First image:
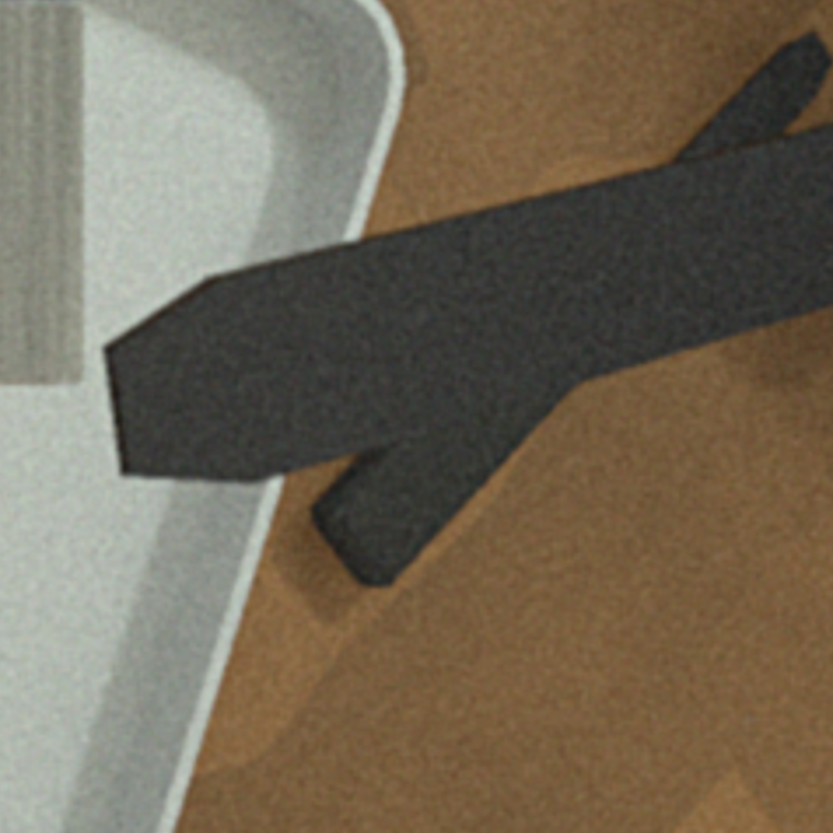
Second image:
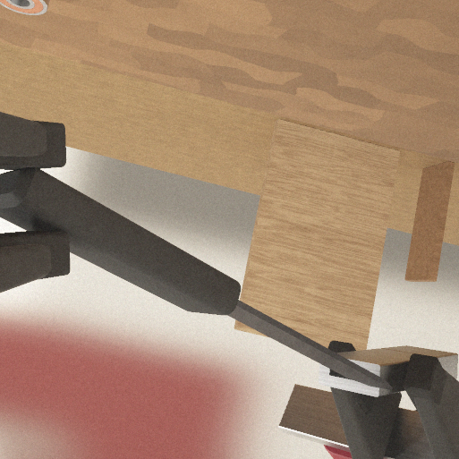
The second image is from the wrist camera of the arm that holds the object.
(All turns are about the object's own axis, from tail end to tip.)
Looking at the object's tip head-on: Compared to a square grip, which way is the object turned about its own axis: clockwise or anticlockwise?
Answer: Clockwise

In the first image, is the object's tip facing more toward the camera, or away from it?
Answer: Toward

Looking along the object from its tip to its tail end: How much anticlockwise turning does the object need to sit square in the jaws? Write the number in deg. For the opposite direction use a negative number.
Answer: 4

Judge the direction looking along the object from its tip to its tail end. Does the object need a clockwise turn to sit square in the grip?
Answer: No
